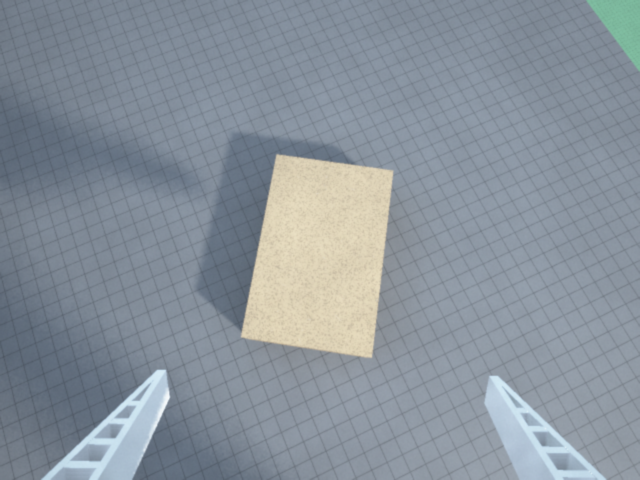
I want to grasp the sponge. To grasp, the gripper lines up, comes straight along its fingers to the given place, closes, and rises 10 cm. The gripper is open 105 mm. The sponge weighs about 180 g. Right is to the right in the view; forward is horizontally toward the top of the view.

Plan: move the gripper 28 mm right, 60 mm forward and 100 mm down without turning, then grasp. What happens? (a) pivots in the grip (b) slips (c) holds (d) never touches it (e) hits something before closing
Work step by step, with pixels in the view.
Open fingertips: (281, 267) and (459, 270)
Their height above the table: 15 mm
Way in: a finger hits the sponge at (278, 291).
Answer: e

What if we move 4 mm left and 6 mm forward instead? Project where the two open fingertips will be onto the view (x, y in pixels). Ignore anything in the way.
(158, 365) and (474, 371)

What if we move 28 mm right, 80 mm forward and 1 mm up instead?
(261, 160) and (540, 164)

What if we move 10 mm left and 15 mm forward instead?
(142, 335) and (452, 341)

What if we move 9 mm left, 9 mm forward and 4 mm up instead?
(137, 354) and (459, 360)
